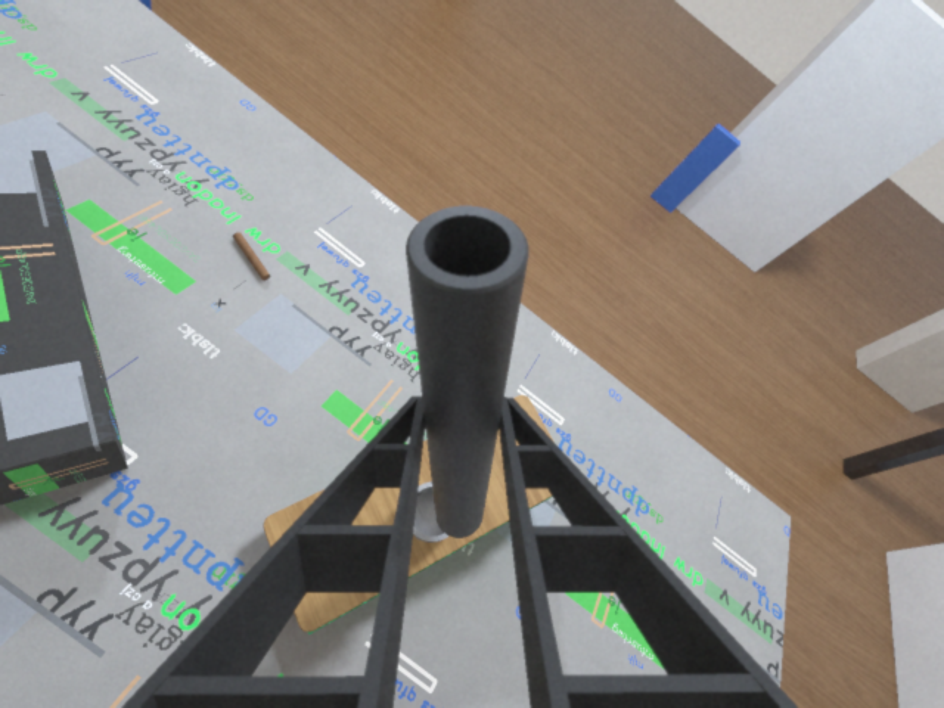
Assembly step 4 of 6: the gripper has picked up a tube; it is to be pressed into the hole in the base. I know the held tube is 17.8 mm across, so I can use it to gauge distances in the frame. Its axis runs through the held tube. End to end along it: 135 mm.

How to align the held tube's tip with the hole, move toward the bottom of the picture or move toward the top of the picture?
Up
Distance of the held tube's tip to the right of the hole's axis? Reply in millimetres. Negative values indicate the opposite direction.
8
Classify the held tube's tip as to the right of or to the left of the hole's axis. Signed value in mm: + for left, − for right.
-8
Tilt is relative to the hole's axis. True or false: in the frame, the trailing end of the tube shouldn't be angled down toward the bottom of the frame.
False
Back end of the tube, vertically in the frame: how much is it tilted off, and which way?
11°, up
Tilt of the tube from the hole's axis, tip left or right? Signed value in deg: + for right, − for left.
6
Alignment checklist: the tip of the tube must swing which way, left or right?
left
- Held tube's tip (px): (459, 513)
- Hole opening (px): (433, 510)
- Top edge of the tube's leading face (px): (459, 489)
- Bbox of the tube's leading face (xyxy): [435, 490, 483, 538]
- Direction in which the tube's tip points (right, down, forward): [-0.03, 0.56, 0.83]
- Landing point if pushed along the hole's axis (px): (454, 516)
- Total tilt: 13°
